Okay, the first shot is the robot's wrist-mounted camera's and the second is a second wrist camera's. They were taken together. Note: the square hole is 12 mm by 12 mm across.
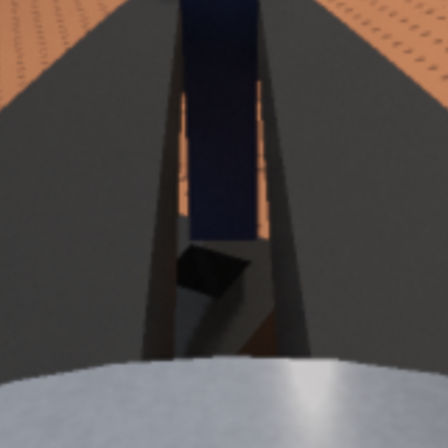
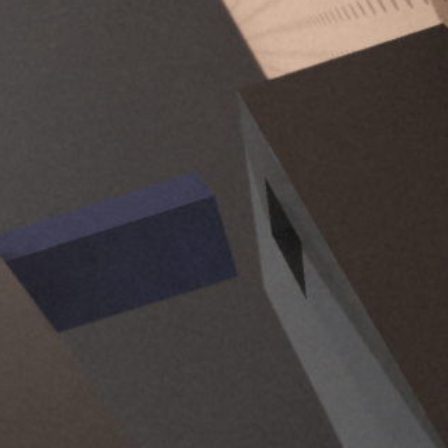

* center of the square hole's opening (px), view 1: (204, 270)
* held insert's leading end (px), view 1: (223, 222)
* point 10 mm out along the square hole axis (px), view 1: (203, 222)
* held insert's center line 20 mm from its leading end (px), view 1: (221, 119)
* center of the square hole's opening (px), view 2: (285, 237)
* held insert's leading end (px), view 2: (216, 222)
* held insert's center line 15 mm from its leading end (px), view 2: (108, 256)
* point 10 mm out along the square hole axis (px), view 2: (211, 261)
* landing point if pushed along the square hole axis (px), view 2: (269, 205)
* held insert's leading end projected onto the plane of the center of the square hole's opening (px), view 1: (224, 256)
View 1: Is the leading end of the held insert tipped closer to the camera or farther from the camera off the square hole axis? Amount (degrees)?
1° closer
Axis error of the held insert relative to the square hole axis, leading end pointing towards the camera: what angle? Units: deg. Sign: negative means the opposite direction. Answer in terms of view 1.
1
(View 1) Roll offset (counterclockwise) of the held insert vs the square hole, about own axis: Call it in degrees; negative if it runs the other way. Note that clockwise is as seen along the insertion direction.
29
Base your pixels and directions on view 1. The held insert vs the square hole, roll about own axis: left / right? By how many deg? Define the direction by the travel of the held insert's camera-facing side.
29° right
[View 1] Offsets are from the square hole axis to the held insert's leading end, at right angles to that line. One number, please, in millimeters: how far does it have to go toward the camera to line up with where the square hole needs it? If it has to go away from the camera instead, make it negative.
+3.9 mm
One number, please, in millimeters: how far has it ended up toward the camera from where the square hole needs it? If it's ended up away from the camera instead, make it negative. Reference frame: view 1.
-3.9 mm
